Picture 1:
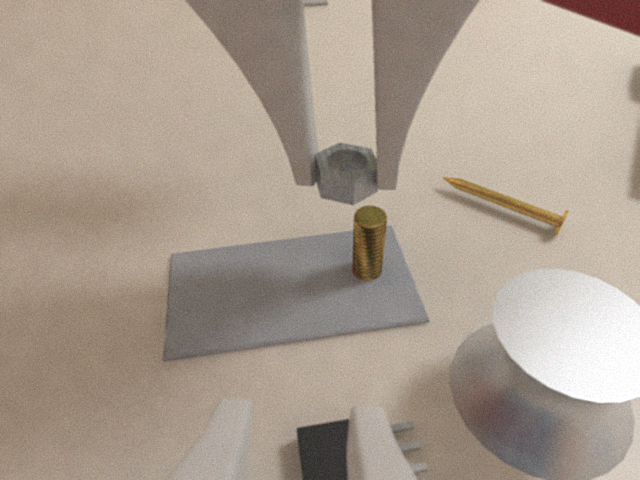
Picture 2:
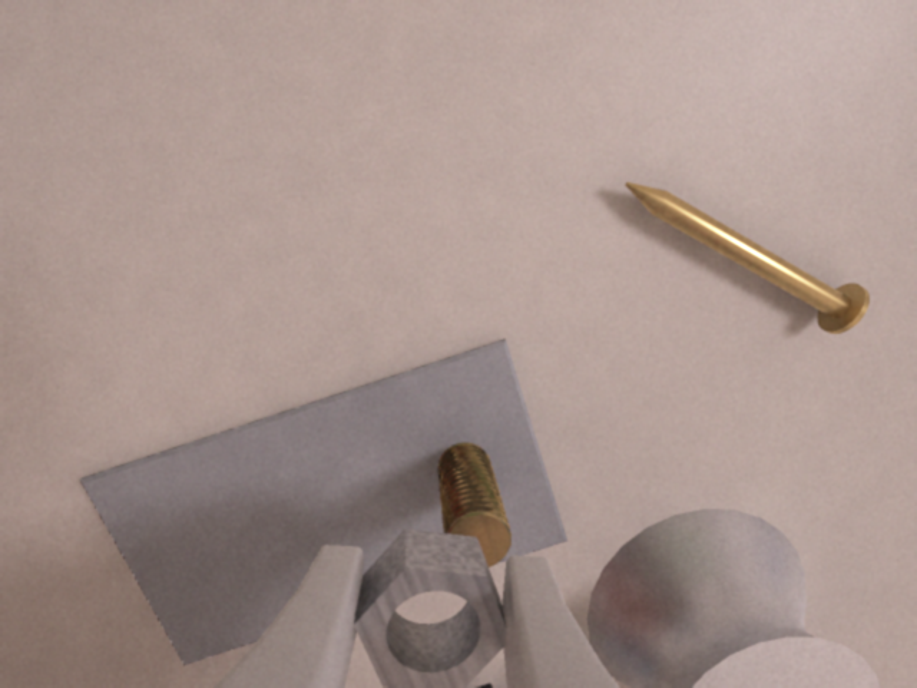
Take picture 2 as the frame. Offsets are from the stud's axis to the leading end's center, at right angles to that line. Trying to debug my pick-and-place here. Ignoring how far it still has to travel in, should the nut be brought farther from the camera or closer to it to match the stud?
Farther
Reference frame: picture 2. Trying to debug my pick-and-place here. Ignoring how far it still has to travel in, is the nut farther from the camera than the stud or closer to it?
Closer
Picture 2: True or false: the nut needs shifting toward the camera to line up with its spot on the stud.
False
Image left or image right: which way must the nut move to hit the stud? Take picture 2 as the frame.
Image right
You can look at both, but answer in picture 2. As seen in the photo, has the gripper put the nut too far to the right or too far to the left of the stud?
It has put it too far to the left.
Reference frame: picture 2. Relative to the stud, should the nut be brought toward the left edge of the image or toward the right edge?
It should be brought toward the right edge.
